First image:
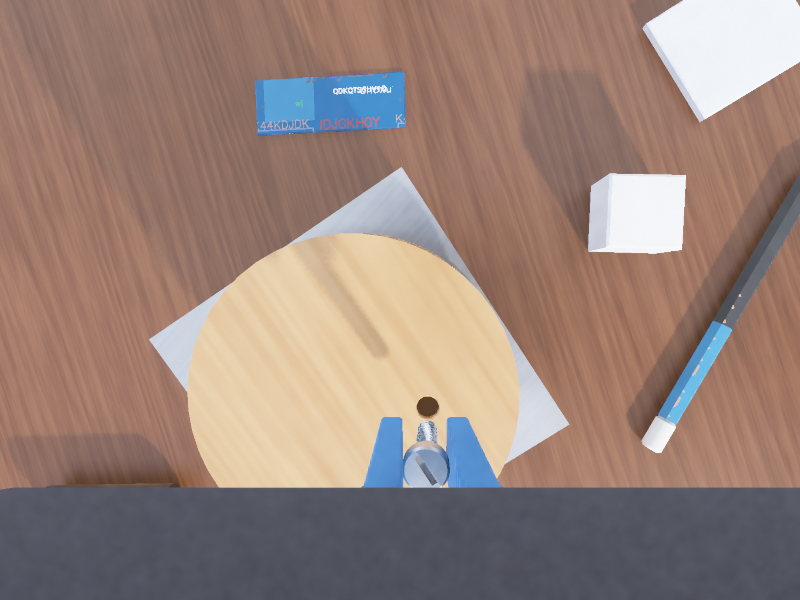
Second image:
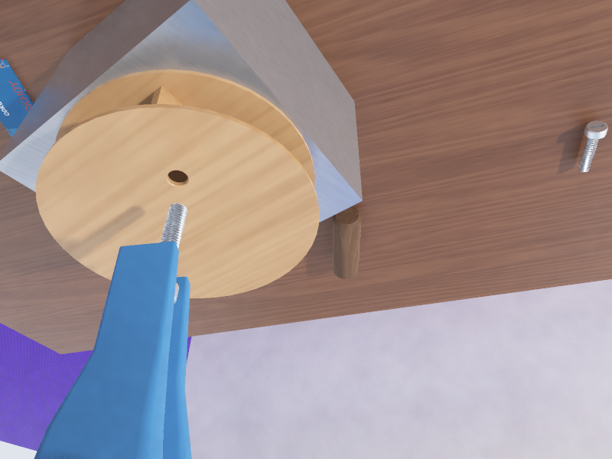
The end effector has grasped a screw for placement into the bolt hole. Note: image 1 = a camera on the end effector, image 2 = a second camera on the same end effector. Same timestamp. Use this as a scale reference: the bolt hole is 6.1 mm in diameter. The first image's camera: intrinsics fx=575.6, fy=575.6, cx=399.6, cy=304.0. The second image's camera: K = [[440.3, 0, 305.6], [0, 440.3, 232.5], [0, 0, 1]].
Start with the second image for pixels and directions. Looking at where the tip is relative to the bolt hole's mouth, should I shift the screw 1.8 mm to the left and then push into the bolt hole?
Not yet. Tilt the screw's back end 3° to the right and 3° toward the viewer, pivoting on its tip. Then make that move, and slide it straight in.
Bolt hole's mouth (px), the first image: [427, 407]
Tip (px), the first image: [427, 429]
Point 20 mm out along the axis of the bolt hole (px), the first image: [429, 433]
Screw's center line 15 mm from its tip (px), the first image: [426, 448]
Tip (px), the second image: [178, 208]
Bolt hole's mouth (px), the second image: [177, 178]
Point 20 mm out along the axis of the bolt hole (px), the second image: [168, 228]
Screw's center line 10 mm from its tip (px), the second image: [171, 236]
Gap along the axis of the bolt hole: 12.4 mm
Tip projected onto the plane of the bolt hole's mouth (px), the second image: [183, 179]
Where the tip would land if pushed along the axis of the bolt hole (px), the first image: [426, 413]
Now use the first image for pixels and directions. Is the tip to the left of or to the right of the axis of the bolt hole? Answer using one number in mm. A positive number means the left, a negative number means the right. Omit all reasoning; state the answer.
0.4
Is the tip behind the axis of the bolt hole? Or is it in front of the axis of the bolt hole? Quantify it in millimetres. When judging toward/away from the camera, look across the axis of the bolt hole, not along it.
1.7 mm behind
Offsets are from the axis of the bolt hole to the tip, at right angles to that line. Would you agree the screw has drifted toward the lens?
No
